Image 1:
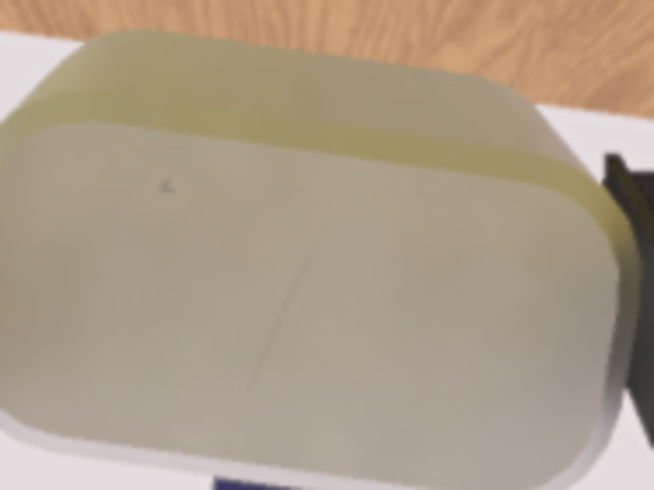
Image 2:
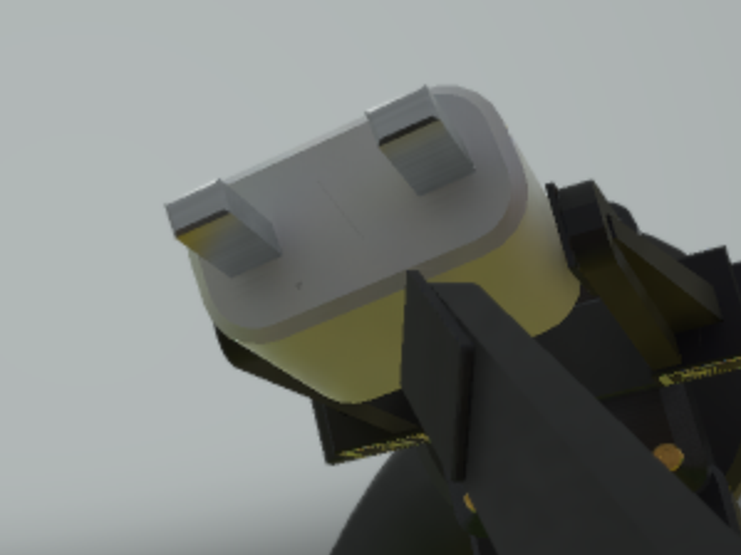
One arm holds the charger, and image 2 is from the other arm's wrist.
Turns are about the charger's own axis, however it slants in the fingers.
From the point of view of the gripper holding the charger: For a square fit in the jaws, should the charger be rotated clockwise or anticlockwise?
anticlockwise
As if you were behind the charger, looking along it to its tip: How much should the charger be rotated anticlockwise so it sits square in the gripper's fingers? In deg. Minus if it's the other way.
7
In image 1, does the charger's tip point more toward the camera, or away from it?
away
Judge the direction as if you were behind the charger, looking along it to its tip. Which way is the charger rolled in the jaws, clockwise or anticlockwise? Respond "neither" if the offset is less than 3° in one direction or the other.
clockwise
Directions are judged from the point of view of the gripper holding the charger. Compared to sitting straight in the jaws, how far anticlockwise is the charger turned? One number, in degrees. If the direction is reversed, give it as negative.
-7
